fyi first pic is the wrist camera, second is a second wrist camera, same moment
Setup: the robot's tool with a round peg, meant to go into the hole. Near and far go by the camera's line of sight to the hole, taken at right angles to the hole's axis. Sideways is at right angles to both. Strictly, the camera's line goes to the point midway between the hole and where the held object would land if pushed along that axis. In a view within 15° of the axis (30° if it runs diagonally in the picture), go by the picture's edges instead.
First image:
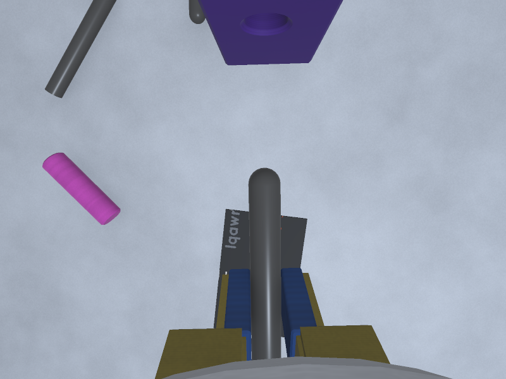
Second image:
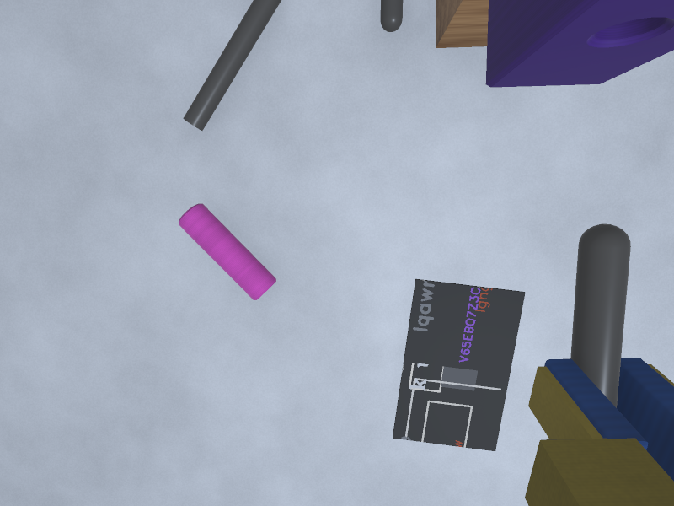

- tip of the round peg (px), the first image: (264, 168)
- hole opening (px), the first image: (266, 25)
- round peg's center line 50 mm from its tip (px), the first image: (266, 322)
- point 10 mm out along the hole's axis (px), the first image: (266, 63)
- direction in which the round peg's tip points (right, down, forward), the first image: [-0.02, -0.99, -0.14]
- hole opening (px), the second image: (628, 33)
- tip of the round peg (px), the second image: (605, 224)
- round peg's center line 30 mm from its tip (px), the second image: (595, 351)
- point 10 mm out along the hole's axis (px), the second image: (624, 84)
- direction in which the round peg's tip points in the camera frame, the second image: [-0.02, -0.99, -0.14]
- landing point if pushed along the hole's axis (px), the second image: (620, 36)
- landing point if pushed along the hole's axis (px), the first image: (262, 27)
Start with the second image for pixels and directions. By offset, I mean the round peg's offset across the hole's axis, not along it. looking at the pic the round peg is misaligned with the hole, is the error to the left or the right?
to the left
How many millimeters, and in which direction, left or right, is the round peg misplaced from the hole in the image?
1 mm, left
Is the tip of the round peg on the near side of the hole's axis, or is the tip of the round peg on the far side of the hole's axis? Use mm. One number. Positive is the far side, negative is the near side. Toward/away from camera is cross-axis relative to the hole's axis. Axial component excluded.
0
